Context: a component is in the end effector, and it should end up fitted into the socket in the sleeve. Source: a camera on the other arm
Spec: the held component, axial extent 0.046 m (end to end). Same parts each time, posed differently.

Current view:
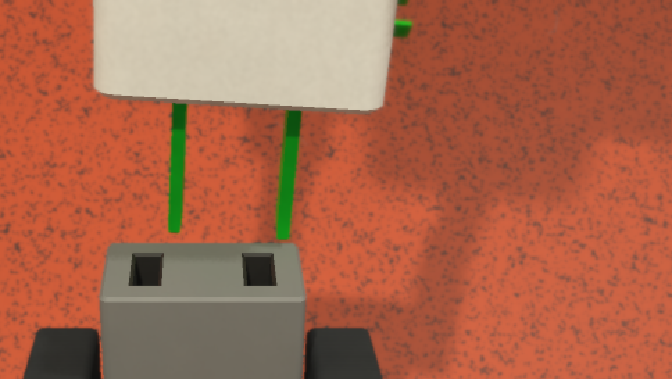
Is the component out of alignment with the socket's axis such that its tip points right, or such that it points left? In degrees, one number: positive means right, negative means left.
-3
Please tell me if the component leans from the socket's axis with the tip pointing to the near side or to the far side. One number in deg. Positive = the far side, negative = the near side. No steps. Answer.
2
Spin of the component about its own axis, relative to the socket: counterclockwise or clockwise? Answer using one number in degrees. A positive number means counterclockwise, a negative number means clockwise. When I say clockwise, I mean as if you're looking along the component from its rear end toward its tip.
-2
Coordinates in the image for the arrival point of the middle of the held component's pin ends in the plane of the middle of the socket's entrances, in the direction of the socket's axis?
(228, 236)

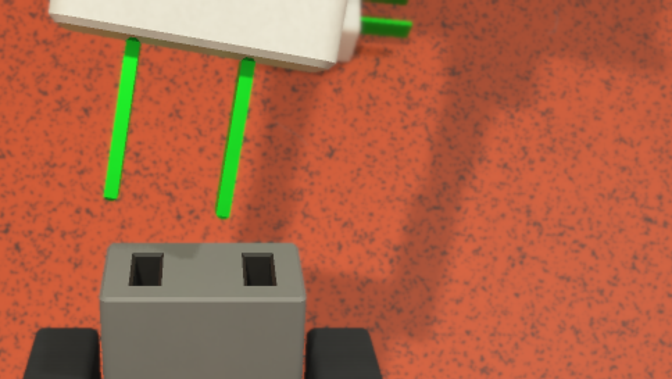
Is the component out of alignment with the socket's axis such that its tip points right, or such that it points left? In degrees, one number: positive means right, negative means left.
-10
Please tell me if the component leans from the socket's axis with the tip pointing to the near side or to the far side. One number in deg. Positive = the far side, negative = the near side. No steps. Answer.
-18
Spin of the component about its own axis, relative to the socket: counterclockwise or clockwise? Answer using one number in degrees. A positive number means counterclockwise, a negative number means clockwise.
0
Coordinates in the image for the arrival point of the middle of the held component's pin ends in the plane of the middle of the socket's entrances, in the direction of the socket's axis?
(167, 250)

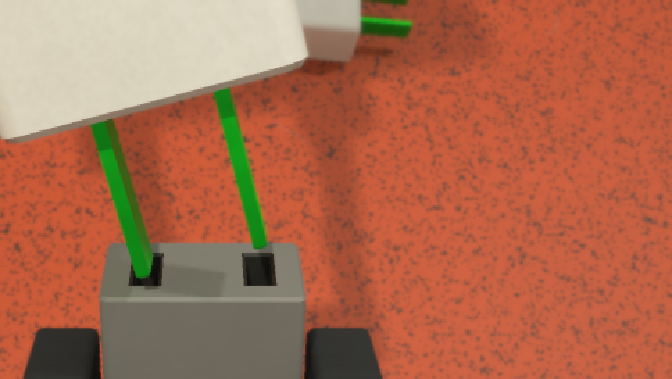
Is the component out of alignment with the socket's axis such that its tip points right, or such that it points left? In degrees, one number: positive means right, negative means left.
15
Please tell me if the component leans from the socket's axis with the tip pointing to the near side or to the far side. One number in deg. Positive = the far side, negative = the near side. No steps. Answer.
-8
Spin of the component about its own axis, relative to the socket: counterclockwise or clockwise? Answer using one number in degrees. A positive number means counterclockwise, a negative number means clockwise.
0
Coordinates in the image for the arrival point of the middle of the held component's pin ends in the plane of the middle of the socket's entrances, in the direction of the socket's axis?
(202, 289)

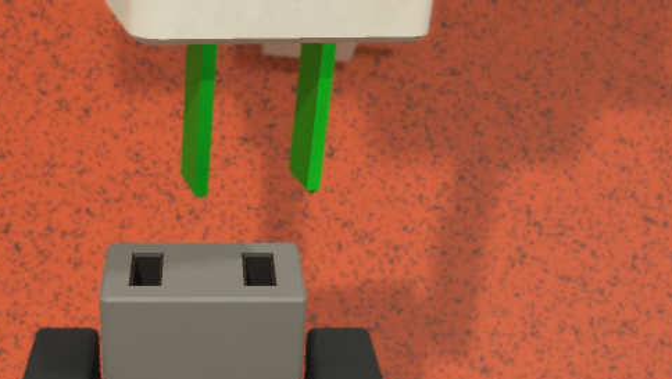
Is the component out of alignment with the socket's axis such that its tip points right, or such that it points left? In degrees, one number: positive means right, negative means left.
-3
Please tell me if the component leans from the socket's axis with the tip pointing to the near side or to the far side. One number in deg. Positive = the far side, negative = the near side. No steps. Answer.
-1
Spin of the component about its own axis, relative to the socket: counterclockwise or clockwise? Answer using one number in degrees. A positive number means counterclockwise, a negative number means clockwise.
14
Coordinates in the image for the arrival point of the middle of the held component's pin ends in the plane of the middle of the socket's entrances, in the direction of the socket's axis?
(247, 259)
